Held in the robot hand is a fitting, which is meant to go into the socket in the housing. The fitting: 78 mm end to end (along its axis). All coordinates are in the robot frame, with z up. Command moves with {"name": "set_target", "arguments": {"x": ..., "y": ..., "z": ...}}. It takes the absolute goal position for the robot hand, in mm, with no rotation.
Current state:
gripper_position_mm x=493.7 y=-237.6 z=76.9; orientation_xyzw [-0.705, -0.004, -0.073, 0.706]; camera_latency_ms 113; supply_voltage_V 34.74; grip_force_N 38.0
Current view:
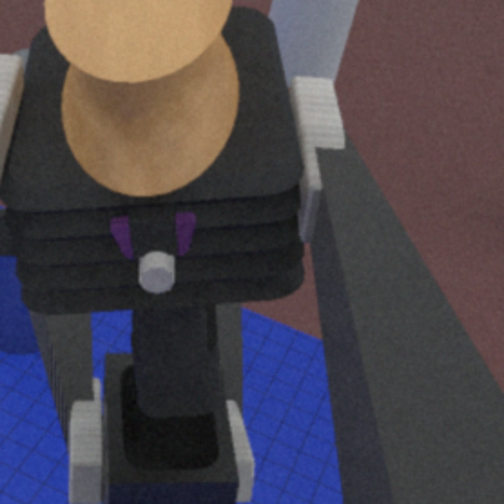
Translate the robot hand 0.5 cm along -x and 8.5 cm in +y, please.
{"name": "set_target", "arguments": {"x": 488.7, "y": -152.6, "z": 76.9}}
